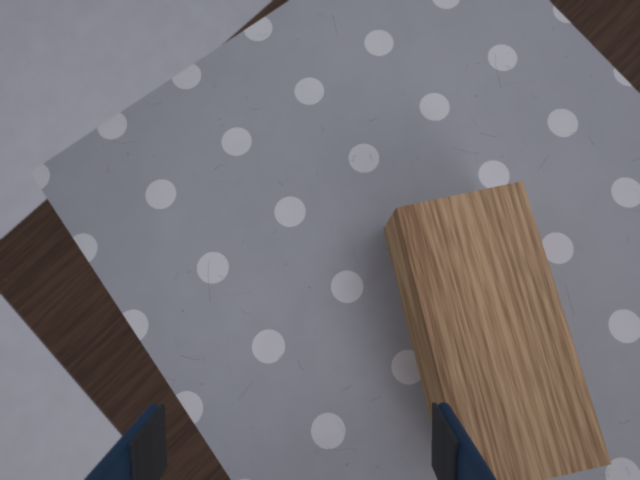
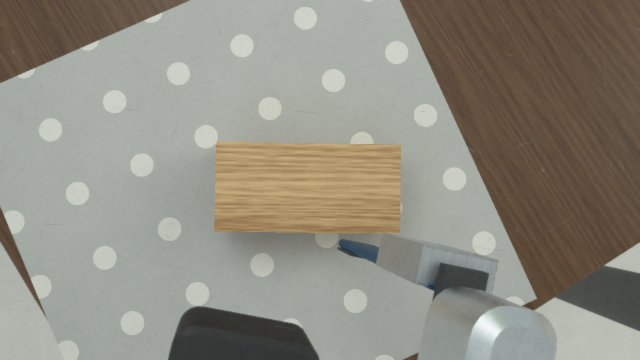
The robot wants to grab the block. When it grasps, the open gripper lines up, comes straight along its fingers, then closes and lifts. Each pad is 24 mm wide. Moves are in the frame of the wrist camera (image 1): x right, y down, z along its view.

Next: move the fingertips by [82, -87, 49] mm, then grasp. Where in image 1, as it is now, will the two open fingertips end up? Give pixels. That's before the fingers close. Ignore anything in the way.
[374, 206] and [577, 203]

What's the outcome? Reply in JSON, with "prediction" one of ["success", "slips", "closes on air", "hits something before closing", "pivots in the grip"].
{"prediction": "success"}

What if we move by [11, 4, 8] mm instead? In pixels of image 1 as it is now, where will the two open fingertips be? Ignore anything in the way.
[202, 436] and [454, 435]
